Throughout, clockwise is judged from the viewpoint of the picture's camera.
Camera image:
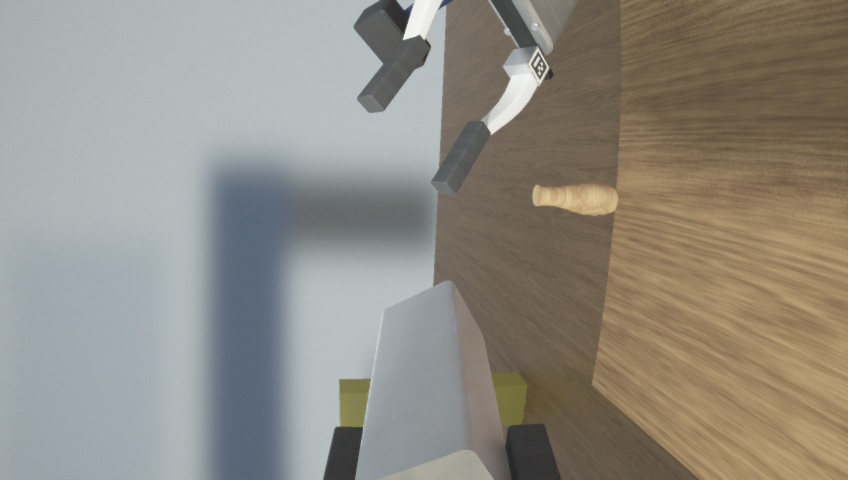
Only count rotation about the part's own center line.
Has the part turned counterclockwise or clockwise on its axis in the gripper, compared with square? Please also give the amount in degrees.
counterclockwise, 27 degrees
